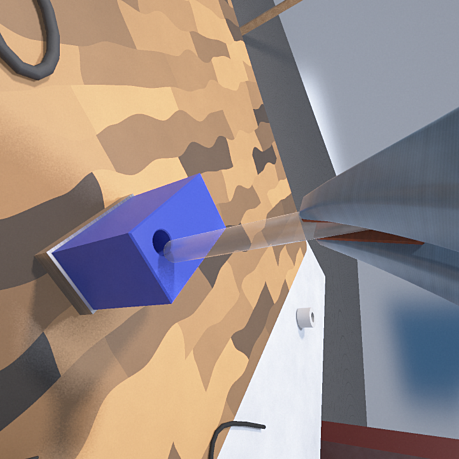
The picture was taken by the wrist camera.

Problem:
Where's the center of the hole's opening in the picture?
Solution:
(162, 242)
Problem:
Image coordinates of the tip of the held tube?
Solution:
(166, 252)
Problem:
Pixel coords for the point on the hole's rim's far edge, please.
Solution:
(171, 240)
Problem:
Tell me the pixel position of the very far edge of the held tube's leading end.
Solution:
(170, 251)
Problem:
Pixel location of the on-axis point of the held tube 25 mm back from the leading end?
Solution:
(221, 242)
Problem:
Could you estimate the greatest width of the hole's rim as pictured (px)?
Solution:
26 px
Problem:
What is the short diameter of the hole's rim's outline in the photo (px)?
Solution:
18 px
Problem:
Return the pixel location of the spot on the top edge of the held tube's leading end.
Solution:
(165, 247)
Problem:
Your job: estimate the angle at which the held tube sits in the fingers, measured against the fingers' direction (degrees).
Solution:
14.3 degrees
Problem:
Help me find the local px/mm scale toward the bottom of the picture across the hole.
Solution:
2.6
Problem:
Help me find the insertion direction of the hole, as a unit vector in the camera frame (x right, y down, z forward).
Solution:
[-0.84, 0.18, 0.51]
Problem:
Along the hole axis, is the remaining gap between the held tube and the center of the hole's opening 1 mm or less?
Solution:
Yes
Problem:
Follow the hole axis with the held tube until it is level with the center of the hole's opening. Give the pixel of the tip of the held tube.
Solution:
(166, 252)
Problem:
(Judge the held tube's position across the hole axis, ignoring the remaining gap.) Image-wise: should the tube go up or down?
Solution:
Up
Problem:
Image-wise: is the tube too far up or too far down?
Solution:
Too far down
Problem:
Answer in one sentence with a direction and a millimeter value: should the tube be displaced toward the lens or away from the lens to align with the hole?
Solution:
It should be displaced 0.9 mm toward the lens.
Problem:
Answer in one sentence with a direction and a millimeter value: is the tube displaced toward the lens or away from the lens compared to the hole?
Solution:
It is displaced 0.9 mm away from the lens.
